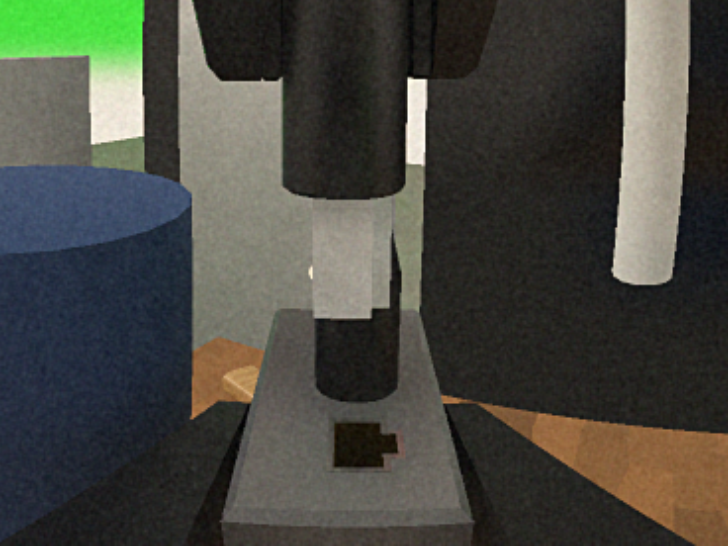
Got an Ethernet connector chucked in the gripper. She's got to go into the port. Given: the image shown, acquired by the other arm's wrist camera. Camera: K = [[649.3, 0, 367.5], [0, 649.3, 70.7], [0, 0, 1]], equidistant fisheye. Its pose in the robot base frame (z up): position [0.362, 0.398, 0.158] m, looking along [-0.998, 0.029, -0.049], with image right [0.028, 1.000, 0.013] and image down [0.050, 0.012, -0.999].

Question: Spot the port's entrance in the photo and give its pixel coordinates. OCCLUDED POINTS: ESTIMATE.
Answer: (358, 444)
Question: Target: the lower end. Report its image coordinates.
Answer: (343, 300)
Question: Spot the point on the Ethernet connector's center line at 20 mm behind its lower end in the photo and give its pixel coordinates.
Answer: (344, 140)
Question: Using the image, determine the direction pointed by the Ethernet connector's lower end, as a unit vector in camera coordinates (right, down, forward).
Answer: [-0.01, 1.00, 0.05]
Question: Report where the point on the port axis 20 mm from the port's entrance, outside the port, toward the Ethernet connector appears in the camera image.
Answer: (359, 326)
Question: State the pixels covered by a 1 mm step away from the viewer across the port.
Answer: 3.8
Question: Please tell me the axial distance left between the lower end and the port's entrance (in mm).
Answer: 27
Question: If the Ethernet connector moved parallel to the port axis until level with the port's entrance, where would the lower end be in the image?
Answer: (343, 469)
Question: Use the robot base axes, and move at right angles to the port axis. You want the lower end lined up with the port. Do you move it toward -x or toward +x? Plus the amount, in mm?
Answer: 6 mm -x
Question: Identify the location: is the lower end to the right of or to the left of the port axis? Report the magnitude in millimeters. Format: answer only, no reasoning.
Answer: 2 mm left
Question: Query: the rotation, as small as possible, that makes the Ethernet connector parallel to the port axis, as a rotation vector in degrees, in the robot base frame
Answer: [0, 0, 0]
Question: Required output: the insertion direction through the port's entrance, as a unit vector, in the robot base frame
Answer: [0.00, 0.00, -1.00]
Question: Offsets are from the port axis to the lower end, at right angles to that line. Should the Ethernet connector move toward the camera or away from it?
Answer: away
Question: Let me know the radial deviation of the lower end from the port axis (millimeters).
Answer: 7
